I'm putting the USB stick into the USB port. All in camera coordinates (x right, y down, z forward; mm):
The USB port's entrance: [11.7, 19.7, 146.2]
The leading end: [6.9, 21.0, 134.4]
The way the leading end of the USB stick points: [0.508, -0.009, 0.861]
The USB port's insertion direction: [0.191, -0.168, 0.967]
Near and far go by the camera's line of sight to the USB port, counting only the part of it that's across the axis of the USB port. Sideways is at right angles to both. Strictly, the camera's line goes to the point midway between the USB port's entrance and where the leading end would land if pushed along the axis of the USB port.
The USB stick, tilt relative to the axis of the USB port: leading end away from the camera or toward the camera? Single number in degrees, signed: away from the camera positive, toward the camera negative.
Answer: 1
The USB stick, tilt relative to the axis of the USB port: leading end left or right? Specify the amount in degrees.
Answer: right, 21 degrees
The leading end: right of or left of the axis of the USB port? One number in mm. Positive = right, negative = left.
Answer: -2.5
